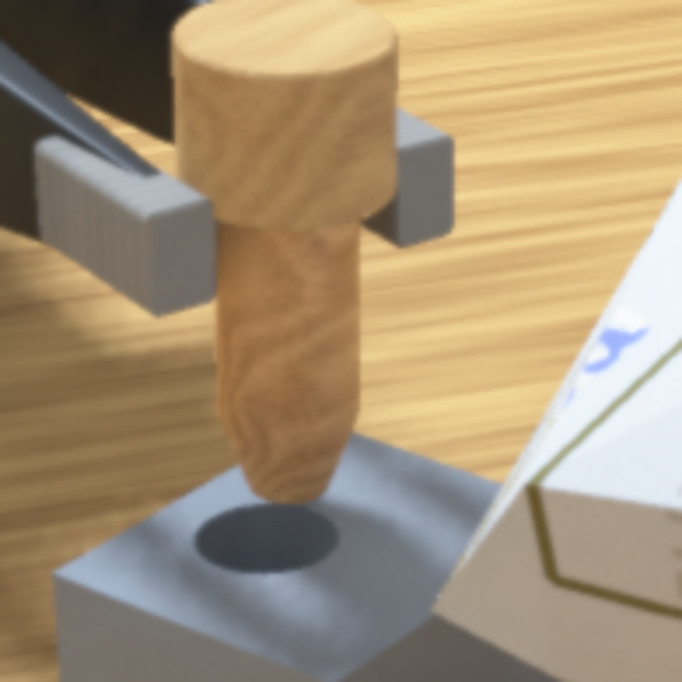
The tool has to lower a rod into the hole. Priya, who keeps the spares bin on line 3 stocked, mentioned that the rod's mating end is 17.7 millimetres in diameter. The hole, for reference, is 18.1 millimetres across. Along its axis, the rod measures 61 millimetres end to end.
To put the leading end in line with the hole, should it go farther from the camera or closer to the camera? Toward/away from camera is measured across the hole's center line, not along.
Closer
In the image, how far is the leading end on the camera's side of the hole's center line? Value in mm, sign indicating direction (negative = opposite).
-8
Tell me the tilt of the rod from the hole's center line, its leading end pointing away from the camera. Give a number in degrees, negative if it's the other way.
2
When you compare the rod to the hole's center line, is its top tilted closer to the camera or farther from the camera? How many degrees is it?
2° closer
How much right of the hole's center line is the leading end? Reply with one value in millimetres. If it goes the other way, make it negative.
3
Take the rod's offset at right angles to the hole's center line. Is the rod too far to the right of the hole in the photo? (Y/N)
Y
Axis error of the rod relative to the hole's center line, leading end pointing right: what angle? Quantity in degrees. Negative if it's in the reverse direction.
-1
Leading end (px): (288, 483)
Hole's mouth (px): (266, 538)
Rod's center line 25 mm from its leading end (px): (287, 307)
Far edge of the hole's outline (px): (265, 503)
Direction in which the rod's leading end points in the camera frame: [-0.06, 0.87, 0.50]
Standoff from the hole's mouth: 3 mm
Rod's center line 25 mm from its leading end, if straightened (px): (283, 305)
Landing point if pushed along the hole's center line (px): (289, 506)
